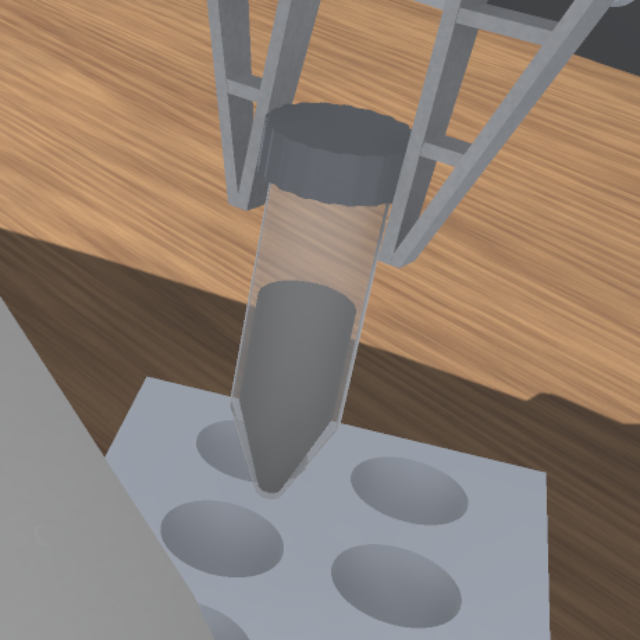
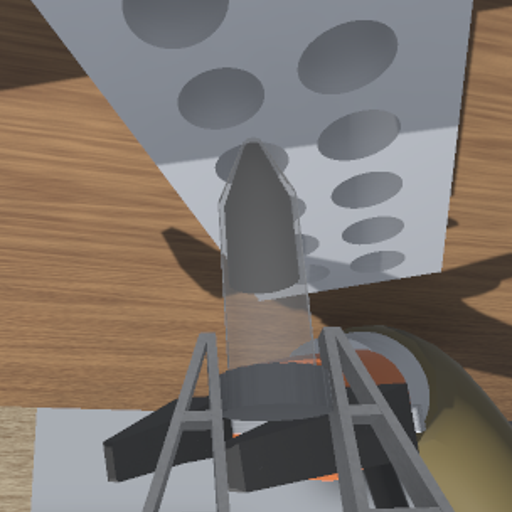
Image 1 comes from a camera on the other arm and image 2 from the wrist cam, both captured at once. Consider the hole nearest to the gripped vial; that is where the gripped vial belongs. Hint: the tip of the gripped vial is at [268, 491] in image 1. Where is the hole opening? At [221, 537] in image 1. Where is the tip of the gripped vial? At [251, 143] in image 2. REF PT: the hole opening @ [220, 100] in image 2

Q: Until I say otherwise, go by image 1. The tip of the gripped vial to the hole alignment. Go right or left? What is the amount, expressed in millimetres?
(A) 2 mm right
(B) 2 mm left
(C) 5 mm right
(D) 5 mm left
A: D
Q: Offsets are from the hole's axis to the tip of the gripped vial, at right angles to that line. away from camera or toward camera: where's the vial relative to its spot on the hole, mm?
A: toward camera, 2 mm
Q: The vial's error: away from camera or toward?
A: Toward the camera.
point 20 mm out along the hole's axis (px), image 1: [245, 412]
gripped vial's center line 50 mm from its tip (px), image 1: [341, 129]
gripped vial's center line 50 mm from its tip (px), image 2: [275, 412]
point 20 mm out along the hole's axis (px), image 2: [226, 190]
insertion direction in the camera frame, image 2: [-0.01, -0.94, 0.33]
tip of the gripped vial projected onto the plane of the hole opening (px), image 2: [248, 98]
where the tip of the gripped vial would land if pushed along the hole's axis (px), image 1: [255, 554]
